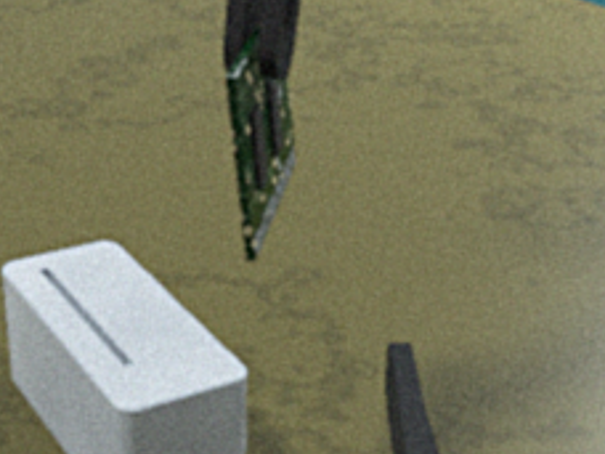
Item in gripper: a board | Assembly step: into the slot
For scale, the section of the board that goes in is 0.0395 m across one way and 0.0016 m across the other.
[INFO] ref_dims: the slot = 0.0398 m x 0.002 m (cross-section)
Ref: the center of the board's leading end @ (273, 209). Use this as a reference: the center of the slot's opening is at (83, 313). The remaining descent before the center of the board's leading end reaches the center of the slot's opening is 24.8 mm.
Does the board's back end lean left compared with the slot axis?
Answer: Yes
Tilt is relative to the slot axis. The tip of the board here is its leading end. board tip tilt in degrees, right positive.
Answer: 6.8
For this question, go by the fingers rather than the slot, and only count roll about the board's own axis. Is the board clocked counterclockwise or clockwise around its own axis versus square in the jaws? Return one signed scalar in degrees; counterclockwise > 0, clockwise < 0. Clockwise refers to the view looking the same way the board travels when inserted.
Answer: 7.4
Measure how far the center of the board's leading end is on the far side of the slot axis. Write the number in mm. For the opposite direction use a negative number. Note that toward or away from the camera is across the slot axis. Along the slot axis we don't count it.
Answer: -7.6
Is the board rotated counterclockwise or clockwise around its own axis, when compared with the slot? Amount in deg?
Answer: Clockwise, 41.0 degrees
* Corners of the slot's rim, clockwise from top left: (38, 270), (48, 267), (134, 363), (123, 366)
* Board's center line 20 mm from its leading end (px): (262, 99)
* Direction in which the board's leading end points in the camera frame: [0.09, 0.86, 0.50]
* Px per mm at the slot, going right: 5.4
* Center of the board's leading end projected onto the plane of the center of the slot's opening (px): (269, 332)
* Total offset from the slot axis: 34.8 mm
